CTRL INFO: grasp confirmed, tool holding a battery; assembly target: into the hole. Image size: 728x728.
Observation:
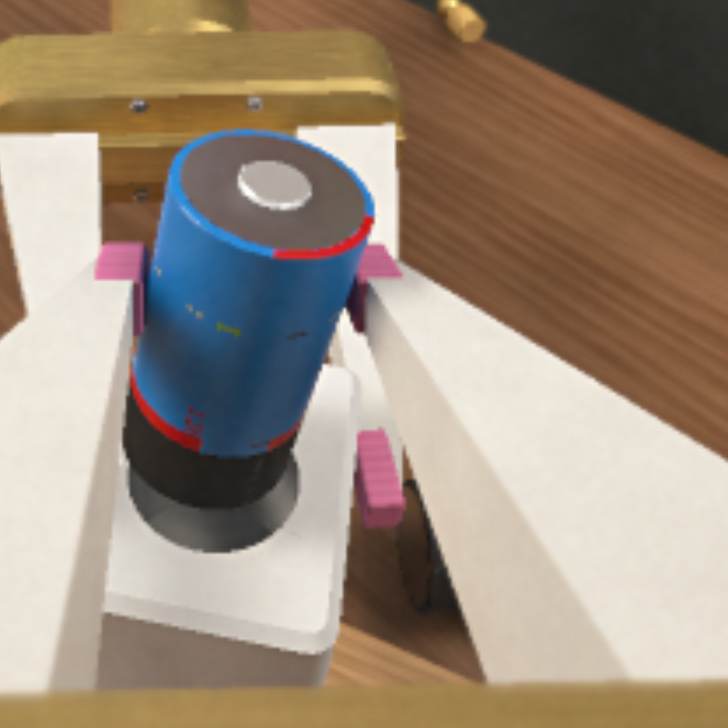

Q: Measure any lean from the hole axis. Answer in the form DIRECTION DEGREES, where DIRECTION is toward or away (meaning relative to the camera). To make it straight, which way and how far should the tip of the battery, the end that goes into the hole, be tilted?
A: away 2.9
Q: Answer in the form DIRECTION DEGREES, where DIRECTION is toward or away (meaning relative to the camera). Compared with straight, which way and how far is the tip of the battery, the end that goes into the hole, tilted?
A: toward 2.9
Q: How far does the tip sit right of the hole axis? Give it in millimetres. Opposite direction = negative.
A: -2.3
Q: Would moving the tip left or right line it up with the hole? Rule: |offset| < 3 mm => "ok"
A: ok
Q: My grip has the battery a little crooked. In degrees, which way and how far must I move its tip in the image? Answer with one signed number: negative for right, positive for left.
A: -7.4°
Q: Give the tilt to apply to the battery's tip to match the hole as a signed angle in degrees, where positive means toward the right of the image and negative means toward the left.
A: +7.4°
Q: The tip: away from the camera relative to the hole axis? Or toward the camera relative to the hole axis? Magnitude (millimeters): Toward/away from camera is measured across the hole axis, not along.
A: 2.6 mm away
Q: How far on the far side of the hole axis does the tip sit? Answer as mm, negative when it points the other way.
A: 2.6
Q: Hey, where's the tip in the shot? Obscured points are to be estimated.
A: [205, 438]
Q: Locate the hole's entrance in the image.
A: [214, 474]
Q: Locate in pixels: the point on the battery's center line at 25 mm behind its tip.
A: [229, 348]
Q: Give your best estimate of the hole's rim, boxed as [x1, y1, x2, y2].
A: [128, 406, 299, 552]
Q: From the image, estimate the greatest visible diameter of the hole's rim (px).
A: 172
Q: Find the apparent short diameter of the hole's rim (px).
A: 146
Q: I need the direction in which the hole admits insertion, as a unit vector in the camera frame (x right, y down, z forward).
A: [-0.05, 0.77, 0.64]
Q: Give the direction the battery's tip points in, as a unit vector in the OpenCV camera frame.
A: [-0.18, 0.78, 0.60]
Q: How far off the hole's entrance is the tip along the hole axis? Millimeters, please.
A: 8.0 mm
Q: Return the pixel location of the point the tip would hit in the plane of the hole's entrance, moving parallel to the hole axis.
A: [203, 462]
